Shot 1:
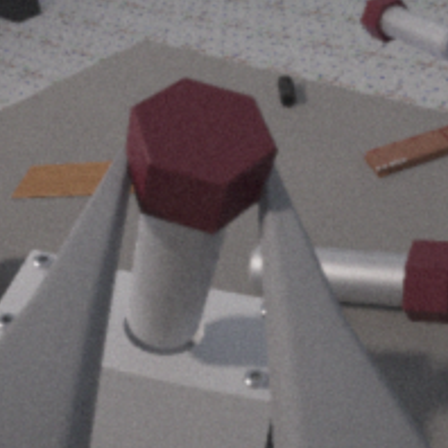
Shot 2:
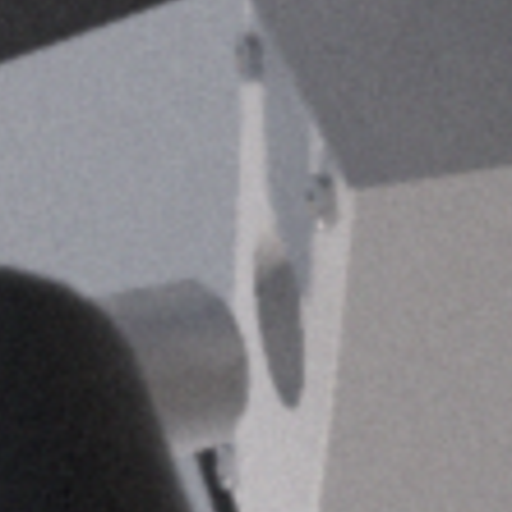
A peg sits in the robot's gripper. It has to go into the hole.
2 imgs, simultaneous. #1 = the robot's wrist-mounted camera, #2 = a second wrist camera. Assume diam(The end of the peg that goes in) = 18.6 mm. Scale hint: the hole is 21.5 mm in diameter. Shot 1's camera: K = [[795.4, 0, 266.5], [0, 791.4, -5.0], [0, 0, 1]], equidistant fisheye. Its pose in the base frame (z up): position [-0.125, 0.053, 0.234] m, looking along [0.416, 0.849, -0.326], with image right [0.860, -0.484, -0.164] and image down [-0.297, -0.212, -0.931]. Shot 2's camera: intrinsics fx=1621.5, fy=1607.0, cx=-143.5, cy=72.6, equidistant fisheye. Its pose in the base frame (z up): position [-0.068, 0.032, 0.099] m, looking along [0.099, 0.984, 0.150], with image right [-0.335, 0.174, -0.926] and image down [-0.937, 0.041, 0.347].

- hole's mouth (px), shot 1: [163, 326]
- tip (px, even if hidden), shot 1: [162, 320]
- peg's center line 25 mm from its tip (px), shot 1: [173, 267]
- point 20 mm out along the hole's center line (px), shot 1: [166, 272]
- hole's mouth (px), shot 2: [278, 317]
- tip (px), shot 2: [218, 358]
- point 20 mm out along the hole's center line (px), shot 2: [104, 343]
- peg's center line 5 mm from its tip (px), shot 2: [177, 367]
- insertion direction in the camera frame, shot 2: [0.99, -0.13, 0.00]
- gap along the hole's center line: 8.5 mm
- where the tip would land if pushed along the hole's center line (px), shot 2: [293, 346]
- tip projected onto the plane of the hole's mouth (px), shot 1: [161, 342]
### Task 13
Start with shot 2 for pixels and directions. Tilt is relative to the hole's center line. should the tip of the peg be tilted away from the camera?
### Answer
no
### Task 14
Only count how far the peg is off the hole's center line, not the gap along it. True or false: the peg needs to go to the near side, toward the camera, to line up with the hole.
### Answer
False
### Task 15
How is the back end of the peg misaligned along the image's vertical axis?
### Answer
Tilted down
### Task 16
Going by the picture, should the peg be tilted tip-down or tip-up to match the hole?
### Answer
tip-down
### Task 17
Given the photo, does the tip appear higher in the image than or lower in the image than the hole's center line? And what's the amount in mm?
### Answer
lower, 3.6 mm
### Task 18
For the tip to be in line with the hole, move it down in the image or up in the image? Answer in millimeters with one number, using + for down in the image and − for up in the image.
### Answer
-3.6
